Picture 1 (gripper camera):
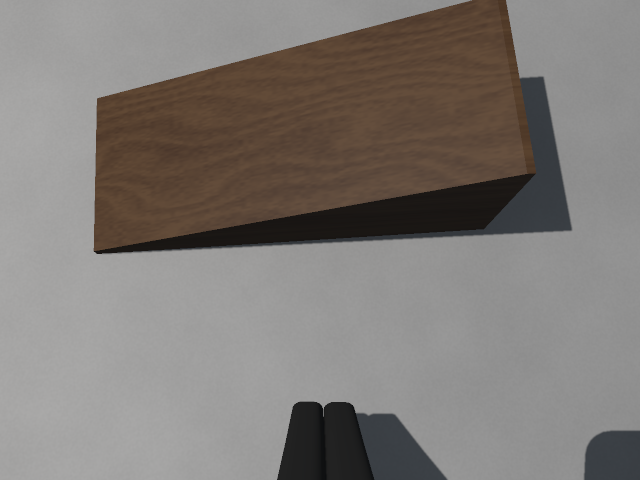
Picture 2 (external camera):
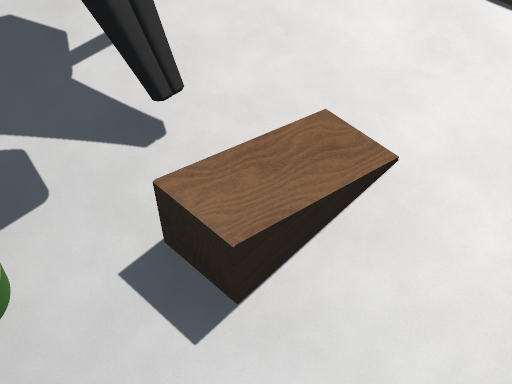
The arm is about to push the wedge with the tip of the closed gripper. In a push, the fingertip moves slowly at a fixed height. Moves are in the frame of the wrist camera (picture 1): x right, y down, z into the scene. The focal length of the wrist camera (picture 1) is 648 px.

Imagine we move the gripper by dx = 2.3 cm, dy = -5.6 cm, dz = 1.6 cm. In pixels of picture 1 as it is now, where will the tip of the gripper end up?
(414, 183)

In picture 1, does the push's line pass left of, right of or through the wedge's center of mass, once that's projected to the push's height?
Right of it

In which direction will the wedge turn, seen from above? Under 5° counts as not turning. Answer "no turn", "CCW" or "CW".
CCW
